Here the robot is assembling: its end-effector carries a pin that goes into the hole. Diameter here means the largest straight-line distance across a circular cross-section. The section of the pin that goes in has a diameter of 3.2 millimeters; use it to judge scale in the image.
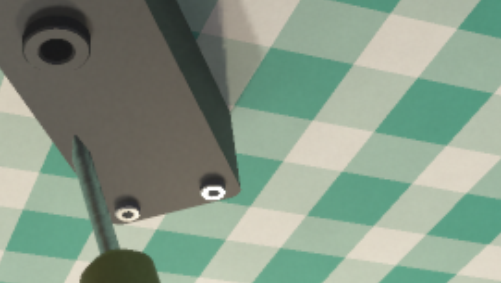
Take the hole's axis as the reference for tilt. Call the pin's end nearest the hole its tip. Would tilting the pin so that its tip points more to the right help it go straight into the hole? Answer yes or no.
yes
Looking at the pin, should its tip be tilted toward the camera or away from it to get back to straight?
toward
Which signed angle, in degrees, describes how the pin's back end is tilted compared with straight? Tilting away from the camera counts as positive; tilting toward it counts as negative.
-6°
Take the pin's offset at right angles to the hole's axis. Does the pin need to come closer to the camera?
No.
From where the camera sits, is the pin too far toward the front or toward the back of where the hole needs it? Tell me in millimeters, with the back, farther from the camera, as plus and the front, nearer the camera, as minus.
-1.7 mm
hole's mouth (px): [56, 51]
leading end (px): [75, 135]
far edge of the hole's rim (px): [56, 62]
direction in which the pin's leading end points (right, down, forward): [-0.25, -0.70, 0.67]
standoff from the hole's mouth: 20.7 mm
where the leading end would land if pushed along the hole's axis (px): [73, 44]
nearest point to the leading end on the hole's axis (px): [57, 142]
